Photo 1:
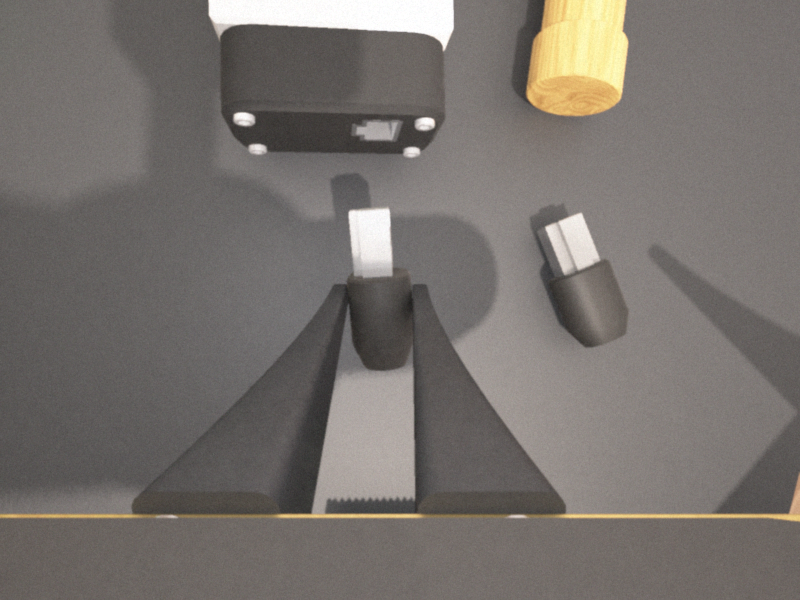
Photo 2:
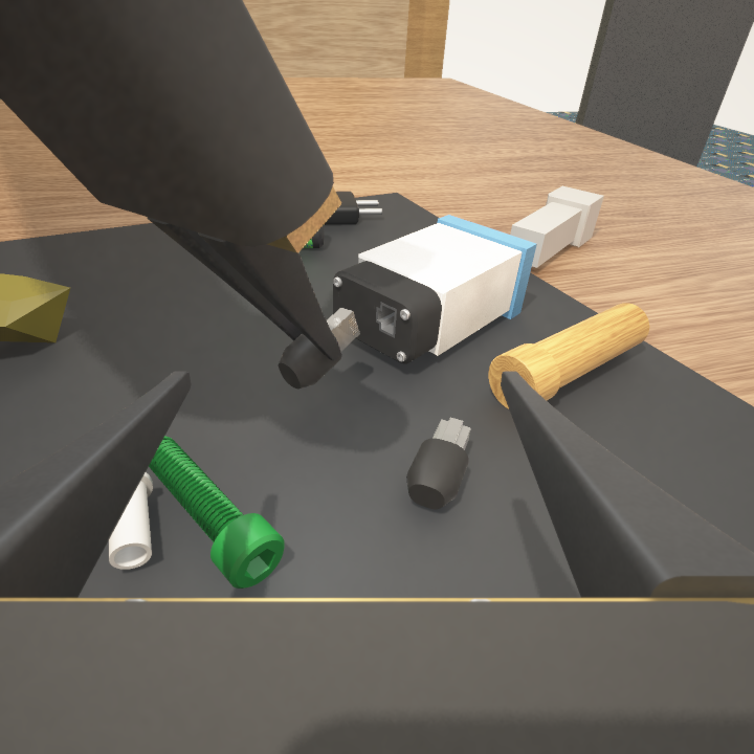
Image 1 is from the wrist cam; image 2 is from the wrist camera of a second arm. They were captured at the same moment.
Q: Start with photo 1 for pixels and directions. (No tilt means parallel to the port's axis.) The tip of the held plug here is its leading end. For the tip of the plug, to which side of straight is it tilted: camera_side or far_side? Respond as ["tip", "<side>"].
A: ["tip", "camera_side"]
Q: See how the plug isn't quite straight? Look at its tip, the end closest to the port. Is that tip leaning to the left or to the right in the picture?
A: Left
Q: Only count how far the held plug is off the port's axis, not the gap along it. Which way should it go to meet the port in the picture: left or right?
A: Right
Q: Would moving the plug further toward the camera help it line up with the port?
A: No
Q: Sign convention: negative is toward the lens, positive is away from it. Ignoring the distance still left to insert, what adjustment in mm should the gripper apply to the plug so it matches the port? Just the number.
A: 7
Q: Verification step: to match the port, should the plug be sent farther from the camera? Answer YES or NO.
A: YES
